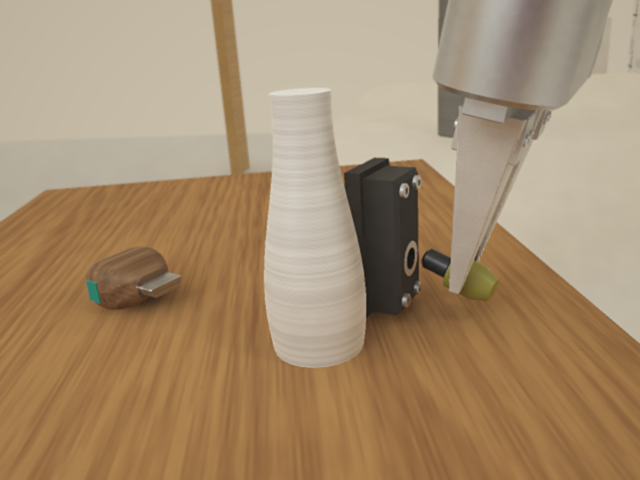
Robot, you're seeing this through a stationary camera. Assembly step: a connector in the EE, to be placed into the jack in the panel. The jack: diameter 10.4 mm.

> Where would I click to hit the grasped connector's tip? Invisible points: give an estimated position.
(425, 256)
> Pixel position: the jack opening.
(410, 258)
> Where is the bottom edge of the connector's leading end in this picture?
(422, 263)
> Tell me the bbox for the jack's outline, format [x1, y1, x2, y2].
[406, 247, 415, 269]
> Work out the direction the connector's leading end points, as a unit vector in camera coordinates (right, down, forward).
[-0.79, -0.42, 0.45]
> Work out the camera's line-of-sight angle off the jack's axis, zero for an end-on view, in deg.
69.8°
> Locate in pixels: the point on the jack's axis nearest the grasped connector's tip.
(421, 259)
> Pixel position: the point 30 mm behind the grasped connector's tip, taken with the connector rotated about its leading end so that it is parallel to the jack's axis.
(490, 265)
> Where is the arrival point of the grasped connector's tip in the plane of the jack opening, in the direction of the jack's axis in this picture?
(415, 255)
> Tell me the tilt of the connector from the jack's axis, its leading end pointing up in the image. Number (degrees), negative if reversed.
18.3
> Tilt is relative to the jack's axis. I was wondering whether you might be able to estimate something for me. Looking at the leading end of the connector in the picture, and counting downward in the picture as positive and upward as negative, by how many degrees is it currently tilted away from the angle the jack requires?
-18.3°
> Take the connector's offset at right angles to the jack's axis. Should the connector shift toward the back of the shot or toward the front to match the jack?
Toward the front
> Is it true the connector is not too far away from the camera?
No
